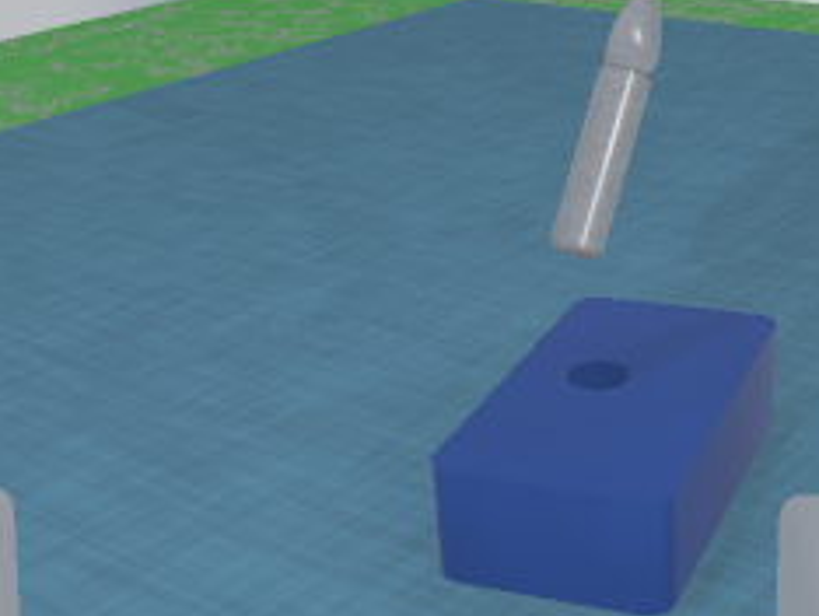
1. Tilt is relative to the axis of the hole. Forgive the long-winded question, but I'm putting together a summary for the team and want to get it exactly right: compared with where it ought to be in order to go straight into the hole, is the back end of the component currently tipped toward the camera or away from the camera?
Away
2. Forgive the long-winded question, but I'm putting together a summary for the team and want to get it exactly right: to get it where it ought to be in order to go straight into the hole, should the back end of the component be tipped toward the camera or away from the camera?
Toward
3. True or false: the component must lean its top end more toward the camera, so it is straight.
True
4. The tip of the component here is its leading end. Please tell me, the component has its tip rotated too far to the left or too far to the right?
Too far to the left.
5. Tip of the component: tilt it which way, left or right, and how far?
18° to the right
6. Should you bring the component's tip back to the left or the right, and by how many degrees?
The right, 18°
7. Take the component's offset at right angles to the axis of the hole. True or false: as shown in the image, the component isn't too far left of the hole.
False
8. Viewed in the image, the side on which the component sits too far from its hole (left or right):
Left
